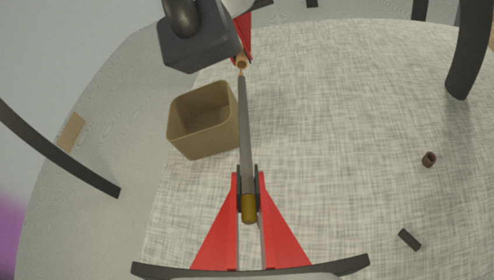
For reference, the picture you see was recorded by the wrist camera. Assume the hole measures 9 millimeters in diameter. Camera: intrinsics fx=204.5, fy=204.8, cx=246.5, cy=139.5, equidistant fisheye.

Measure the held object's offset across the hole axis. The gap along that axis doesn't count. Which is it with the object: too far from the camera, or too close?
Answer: Too far from the camera, 5.5 mm.
